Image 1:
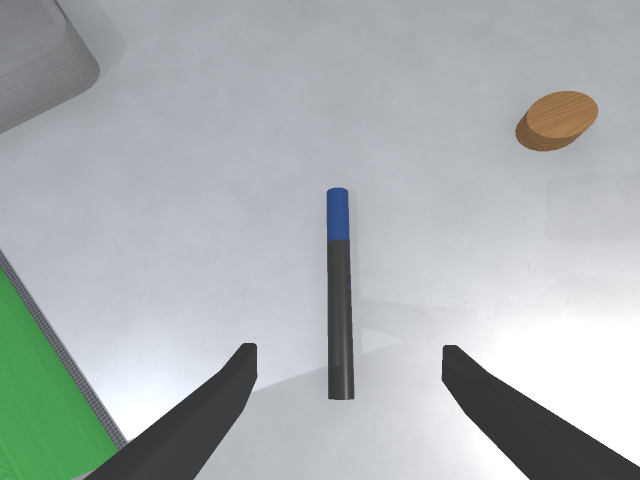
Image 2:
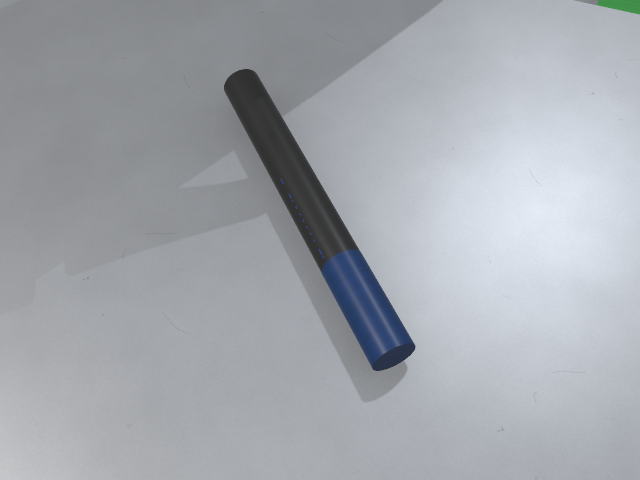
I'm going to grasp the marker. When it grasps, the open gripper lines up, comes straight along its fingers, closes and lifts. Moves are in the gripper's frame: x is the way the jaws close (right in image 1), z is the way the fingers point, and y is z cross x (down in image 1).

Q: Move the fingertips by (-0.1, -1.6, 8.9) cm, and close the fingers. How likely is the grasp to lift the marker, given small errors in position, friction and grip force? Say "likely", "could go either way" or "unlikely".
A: could go either way
